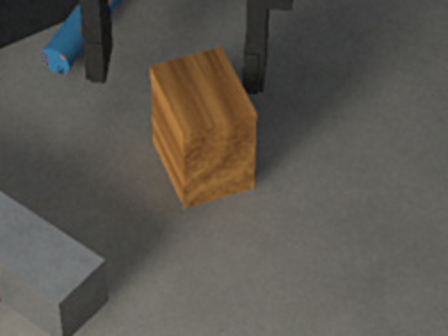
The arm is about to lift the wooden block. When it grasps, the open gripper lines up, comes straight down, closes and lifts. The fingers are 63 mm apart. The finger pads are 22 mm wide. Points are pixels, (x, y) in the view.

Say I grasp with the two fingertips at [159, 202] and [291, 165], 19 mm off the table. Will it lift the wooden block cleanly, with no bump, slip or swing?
Yes.
